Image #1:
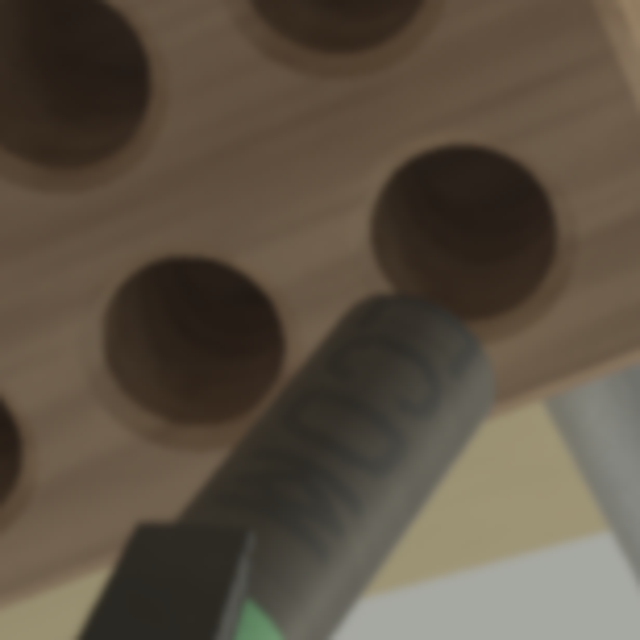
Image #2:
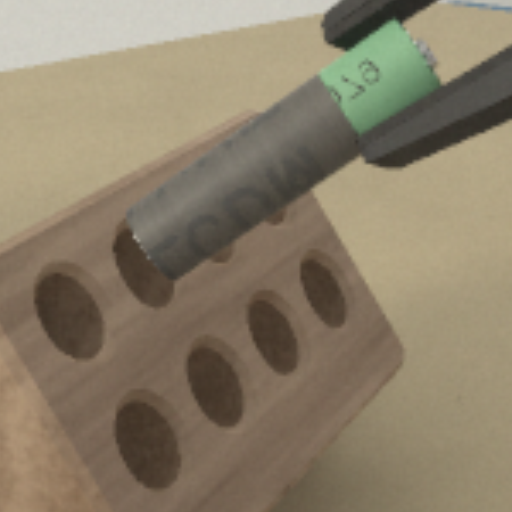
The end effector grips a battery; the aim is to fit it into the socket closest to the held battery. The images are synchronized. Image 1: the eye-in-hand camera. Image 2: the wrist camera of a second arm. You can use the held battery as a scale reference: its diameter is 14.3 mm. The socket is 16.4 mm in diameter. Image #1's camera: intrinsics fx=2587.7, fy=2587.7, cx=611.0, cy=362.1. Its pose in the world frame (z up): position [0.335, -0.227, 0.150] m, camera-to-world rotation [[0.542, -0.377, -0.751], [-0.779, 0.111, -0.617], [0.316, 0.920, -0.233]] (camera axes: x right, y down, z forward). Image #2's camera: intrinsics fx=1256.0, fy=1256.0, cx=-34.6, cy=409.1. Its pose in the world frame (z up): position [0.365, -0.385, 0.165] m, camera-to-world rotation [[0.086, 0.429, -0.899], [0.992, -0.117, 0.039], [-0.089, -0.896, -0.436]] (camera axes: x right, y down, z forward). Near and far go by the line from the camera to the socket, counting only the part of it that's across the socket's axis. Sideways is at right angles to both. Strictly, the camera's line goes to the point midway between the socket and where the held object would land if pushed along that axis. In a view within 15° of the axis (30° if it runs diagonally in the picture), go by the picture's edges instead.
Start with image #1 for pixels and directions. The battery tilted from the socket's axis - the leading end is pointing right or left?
Right
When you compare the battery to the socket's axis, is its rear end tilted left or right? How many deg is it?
Left, 16°
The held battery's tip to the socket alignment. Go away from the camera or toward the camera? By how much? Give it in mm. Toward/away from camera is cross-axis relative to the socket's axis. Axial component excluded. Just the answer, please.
Toward, 5.3 mm
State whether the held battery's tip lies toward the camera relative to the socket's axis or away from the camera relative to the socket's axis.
Away
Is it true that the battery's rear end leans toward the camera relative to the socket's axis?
No
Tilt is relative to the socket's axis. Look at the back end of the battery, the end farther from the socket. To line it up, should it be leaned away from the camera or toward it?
Toward it
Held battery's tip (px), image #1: (416, 365)
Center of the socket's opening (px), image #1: (462, 240)
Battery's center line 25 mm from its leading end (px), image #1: (276, 549)
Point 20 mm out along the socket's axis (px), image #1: (444, 324)
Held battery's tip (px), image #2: (149, 246)
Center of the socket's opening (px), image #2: (77, 312)
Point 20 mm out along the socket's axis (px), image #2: (161, 264)
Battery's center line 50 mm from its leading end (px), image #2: (422, 56)
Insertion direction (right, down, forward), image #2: [-0.62, 0.34, 0.71]
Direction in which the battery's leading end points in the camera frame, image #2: [-0.77, 0.52, 0.38]
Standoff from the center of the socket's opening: 16.8 mm
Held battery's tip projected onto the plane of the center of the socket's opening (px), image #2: (80, 287)
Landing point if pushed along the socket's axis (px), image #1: (432, 292)
